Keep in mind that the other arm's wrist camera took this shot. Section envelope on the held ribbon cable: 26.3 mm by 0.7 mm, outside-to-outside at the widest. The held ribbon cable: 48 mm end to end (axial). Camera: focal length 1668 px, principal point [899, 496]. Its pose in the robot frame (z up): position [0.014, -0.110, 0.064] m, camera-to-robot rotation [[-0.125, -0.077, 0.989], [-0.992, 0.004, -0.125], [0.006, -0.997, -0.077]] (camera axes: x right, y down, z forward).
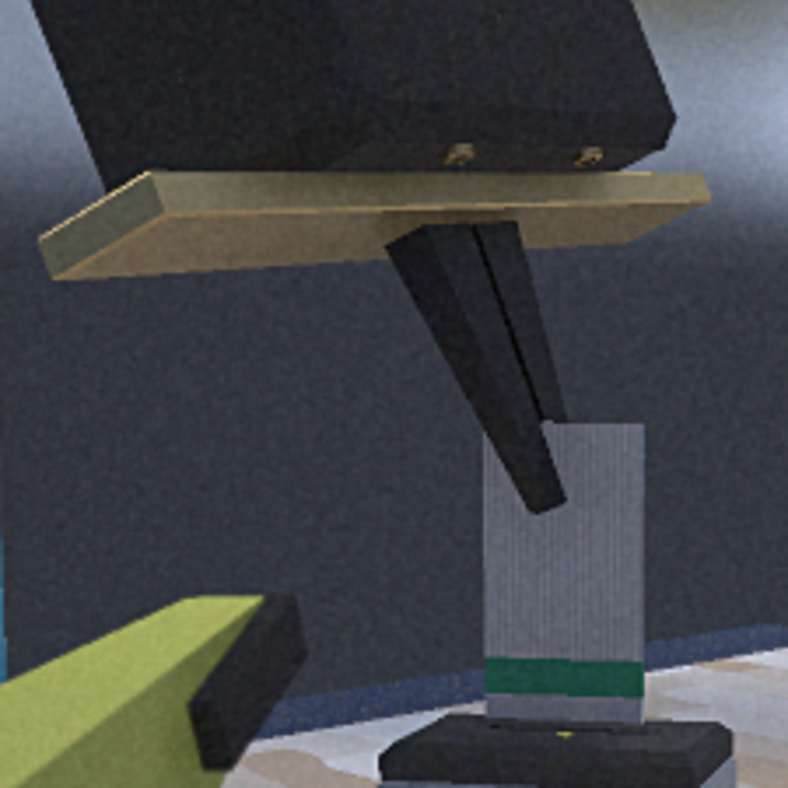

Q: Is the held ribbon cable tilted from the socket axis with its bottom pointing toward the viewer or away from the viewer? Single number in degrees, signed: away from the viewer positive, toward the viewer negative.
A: 0.0
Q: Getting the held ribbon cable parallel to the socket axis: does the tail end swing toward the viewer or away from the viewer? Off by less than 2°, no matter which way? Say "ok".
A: ok
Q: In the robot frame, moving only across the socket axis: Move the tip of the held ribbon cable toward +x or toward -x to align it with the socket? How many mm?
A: Can't tell exactly from this view: somewhere between 8.0 mm -x and 3.0 mm +x. I'd look again from closer, or from another side.
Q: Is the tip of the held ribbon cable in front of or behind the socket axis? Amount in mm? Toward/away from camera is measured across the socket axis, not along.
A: Hard to tell from this view: probably between 1.0 mm behind and 12.0 mm behind. A closer look or another angle would help.
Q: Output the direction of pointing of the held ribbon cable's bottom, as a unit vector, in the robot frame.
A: [0.00, 0.00, -1.00]
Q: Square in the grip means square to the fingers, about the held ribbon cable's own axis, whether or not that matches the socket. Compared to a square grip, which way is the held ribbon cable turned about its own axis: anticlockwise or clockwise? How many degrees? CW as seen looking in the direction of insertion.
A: Anticlockwise, 15.9°
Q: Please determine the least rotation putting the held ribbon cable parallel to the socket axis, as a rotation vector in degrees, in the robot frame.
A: [0, 0, 0]
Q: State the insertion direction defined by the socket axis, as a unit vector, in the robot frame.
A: [0.00, 0.00, -1.00]
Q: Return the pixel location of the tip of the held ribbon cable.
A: [564, 719]
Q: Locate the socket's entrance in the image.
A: [573, 729]
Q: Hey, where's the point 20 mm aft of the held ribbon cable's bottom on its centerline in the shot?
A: [563, 597]
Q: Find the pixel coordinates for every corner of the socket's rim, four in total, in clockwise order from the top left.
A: [488, 728], [493, 725], [659, 731], [655, 734]
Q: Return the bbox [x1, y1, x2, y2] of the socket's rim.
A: [488, 725, 659, 734]
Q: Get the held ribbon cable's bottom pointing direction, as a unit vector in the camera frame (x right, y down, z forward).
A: [-0.01, 1.00, 0.08]
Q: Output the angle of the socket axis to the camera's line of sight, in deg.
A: 77.8°
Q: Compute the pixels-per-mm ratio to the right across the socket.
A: 6.4
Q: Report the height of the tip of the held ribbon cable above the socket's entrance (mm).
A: 1.0 mm
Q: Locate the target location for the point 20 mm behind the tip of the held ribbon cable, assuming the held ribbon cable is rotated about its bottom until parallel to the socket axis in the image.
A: [563, 597]
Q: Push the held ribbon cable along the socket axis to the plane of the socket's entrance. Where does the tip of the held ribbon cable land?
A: [564, 725]
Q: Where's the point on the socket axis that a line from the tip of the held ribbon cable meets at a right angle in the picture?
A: [573, 723]
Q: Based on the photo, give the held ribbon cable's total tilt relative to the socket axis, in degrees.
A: 0.0°
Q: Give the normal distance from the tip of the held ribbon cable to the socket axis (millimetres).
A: 3.5 mm
